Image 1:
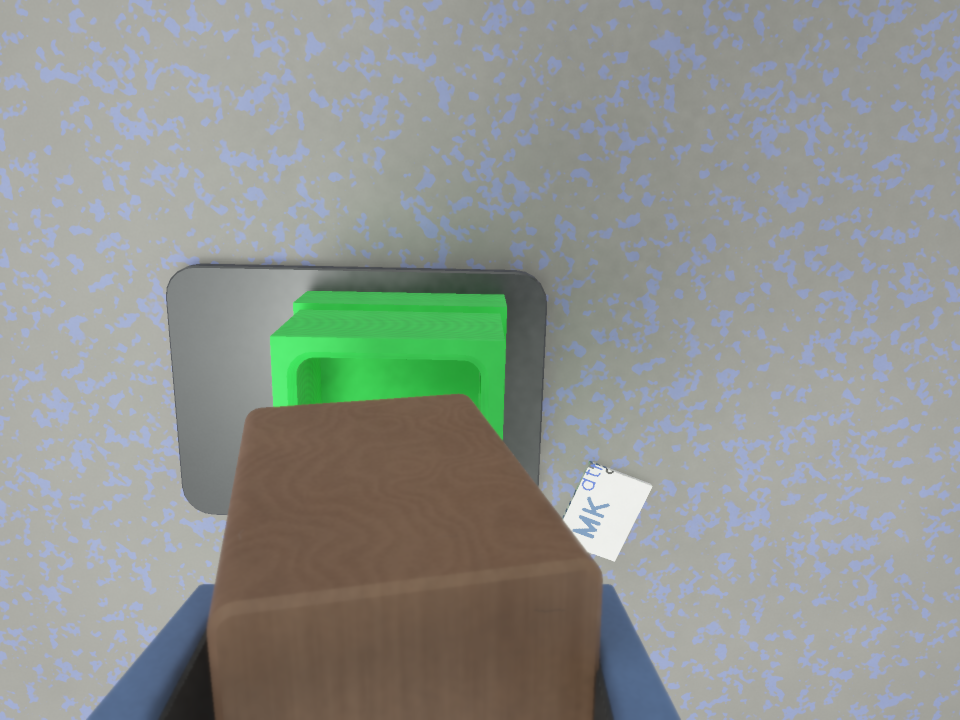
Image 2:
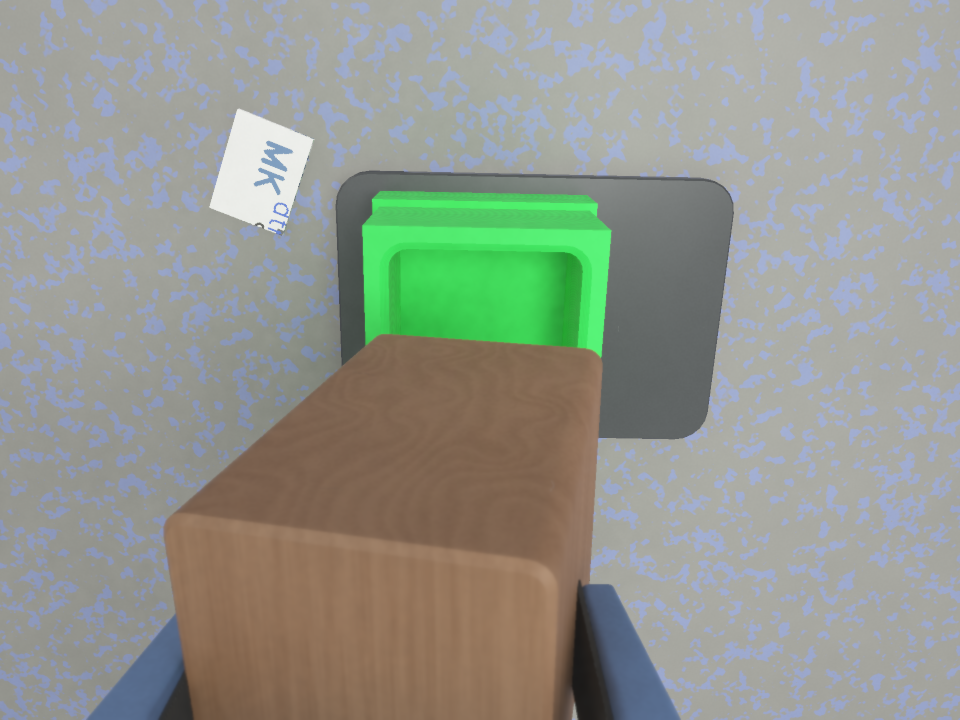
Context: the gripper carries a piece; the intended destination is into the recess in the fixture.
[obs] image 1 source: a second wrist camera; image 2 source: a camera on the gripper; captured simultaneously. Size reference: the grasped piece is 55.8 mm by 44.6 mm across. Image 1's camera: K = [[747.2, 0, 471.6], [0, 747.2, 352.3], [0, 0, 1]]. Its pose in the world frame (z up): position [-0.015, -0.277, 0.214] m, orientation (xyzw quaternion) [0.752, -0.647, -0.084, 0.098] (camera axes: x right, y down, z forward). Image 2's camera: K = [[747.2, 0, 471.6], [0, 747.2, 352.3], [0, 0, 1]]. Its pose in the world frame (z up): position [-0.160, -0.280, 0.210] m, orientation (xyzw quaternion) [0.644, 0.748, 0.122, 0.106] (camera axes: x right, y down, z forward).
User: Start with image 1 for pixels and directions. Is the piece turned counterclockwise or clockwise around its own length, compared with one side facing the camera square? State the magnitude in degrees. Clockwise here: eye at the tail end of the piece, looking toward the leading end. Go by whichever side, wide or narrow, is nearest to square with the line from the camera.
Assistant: clockwise, 8 deg

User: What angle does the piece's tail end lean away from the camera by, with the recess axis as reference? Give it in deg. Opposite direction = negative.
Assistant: -4

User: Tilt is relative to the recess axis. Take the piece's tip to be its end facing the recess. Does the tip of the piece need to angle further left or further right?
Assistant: Further right

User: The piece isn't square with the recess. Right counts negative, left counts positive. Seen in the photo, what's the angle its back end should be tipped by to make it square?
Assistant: 12°

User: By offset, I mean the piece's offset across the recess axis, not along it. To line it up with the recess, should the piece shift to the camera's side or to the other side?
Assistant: the other side

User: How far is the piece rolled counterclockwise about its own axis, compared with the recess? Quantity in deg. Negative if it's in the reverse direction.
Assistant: 1

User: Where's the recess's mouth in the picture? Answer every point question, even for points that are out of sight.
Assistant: [388, 468]

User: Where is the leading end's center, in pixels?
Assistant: [367, 528]

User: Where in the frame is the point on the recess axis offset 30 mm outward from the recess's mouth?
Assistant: [374, 522]

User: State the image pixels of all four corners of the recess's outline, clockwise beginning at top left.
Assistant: [293, 359], [481, 362], [476, 569], [302, 566]

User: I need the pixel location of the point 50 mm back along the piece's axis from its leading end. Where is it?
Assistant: [400, 690]

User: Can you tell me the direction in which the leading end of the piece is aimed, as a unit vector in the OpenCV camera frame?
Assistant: [-0.23, -0.24, 0.94]

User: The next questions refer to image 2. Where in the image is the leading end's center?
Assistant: [483, 471]

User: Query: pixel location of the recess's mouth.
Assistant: [483, 367]

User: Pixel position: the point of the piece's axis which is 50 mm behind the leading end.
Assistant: [406, 640]

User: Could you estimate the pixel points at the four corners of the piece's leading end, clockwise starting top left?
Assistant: [376, 336], [598, 352], [583, 599], [387, 571]

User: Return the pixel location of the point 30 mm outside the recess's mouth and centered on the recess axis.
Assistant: [485, 414]

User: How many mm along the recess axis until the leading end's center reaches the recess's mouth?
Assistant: 44.7 mm

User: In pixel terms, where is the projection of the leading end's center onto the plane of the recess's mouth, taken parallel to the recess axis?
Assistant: [481, 389]

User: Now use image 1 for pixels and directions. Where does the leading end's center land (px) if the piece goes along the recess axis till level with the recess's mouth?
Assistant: [390, 446]
